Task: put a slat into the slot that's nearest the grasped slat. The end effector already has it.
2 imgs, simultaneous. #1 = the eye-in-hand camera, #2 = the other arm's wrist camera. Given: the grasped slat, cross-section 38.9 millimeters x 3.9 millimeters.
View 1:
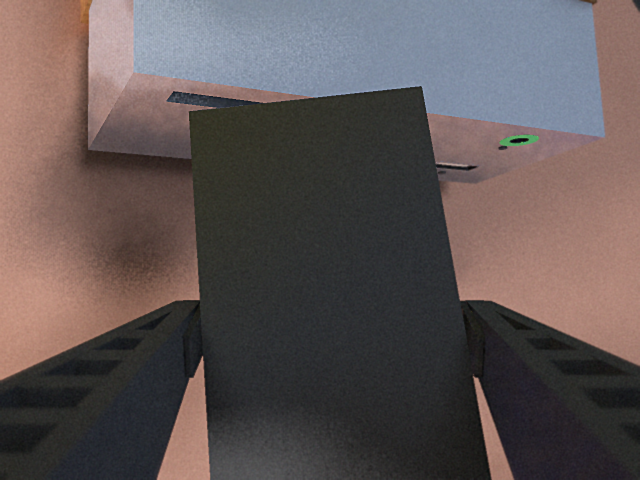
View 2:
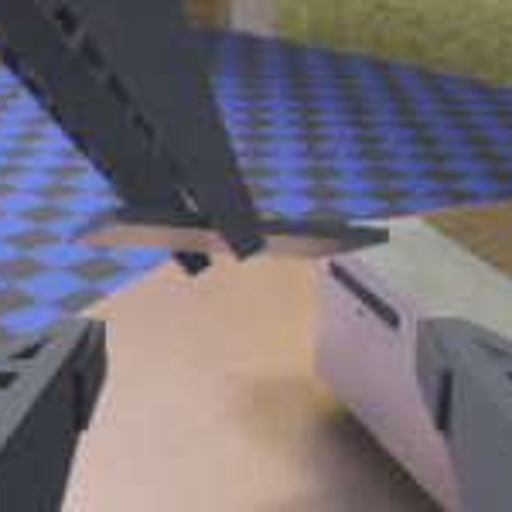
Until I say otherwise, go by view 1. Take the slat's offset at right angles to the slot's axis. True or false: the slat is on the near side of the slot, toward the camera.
True

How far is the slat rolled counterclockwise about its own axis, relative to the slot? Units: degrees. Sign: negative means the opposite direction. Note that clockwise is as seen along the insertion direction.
27

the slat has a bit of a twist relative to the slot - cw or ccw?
ccw

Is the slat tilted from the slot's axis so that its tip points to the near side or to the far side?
far side

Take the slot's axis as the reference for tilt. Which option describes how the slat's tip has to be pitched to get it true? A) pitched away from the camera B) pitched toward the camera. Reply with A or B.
B

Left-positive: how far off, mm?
-5.3 mm

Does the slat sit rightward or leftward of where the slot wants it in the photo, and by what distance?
Rightward, 5.3 mm

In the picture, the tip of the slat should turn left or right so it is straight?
right

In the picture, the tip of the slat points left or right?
left
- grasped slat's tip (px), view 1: (306, 103)
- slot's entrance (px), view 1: (276, 109)
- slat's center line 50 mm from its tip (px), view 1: (341, 403)
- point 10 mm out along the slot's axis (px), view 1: (278, 161)
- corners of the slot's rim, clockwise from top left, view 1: (173, 91), (377, 117), (363, 125), (165, 101)
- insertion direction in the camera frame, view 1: [-0.04, -0.99, 0.15]
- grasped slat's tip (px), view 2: (351, 244)
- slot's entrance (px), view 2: (362, 293)
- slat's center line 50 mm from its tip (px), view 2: (171, 232)
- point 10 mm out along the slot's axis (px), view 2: (328, 298)
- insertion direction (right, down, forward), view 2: [0.93, -0.12, 0.35]
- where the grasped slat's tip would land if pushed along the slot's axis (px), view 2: (364, 242)
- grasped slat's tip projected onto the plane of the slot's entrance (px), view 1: (305, 82)

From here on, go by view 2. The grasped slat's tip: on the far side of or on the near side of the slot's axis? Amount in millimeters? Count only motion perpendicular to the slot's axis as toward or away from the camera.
near side, 5.5 mm

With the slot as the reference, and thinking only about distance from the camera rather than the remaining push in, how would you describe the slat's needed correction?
Further from the camera
